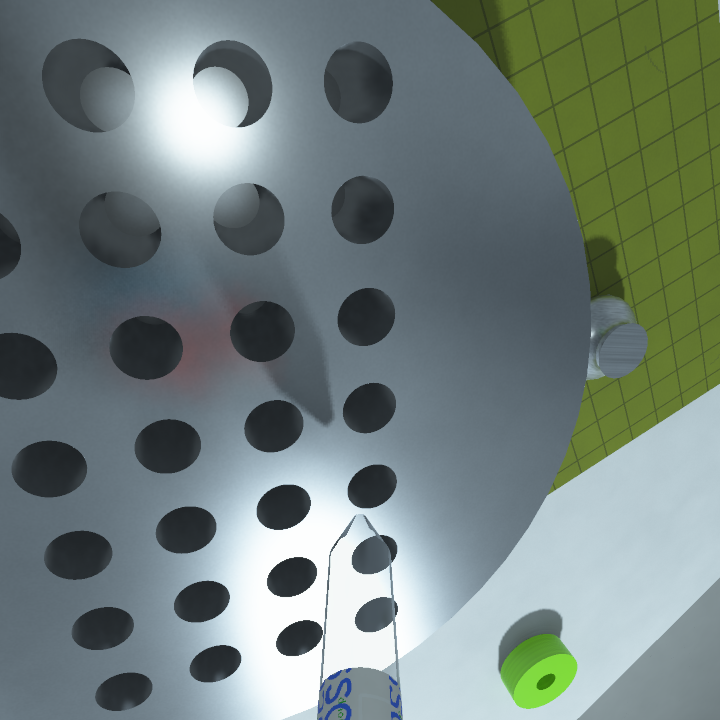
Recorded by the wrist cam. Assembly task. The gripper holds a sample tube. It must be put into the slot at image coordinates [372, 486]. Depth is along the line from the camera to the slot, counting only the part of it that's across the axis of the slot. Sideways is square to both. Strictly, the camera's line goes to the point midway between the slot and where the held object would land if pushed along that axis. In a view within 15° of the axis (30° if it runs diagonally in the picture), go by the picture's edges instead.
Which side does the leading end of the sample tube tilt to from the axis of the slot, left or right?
right
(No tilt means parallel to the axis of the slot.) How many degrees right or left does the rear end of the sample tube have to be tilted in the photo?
17° right.
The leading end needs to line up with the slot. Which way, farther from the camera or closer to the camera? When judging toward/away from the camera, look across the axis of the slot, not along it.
farther
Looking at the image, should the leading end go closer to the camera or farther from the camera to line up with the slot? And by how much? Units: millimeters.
farther, 7.0 mm
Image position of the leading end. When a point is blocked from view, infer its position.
[359, 519]
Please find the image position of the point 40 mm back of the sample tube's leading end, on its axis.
[359, 650]
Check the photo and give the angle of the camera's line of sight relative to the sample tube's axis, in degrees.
41°
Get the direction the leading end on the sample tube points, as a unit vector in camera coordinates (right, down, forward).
[0.00, -0.40, 0.91]
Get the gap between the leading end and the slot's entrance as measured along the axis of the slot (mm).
17.4 mm
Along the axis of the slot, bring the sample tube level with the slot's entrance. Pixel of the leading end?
[342, 483]
